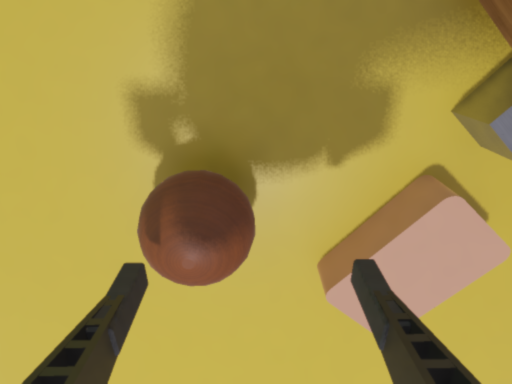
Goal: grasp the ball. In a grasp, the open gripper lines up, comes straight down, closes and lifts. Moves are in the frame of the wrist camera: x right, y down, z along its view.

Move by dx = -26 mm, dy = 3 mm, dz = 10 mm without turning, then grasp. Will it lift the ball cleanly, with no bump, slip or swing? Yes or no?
No

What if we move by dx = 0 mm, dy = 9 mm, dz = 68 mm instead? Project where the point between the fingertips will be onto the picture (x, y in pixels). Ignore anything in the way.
[252, 257]

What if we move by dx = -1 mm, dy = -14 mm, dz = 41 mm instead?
[248, 221]

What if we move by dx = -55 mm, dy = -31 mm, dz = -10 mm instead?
[81, 183]

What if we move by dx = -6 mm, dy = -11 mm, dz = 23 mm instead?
[236, 233]

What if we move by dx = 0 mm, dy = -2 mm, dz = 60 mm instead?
[252, 240]

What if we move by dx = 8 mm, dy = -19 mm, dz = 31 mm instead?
[269, 212]

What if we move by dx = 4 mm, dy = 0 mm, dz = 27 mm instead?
[260, 256]
